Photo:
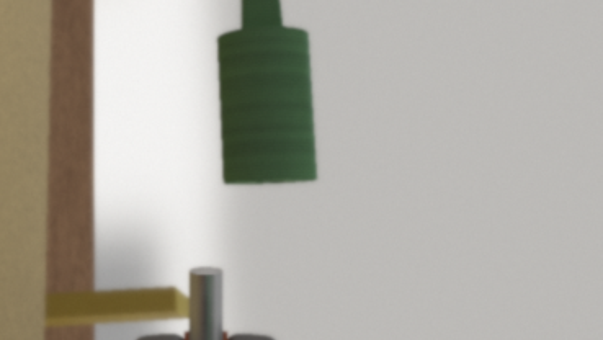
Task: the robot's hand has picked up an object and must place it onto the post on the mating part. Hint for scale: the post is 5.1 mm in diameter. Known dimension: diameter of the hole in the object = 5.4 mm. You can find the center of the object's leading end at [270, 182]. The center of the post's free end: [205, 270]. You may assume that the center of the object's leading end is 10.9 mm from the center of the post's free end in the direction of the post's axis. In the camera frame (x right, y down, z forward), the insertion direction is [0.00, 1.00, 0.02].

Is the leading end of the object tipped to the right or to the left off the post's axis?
Right

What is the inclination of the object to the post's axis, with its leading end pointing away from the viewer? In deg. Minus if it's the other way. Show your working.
If it were straight, the object would be seen about 82° from end-on
It's seen about 92° from end-on
Its back end leans 92 - 82 = 10° away from the viewer, so its leading end points toward the viewer
=> -10

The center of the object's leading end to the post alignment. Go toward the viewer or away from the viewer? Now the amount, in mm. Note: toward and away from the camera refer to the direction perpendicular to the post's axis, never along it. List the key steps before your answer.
Leading end at [270, 182], post at [205, 270]
Gap along the axis ≈ 10.9 mm
Pushed straight on, it lands at [270, 247]
Its miss has a component of 23.5 px away from the viewer
Scale that way ≈ 1.45 px/mm
Offset = 23.5 / 1.45 = 16.2 mm
=> Toward, 16.2 mm

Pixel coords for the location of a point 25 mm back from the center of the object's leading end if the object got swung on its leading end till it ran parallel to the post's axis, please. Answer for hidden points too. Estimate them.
[270, 32]
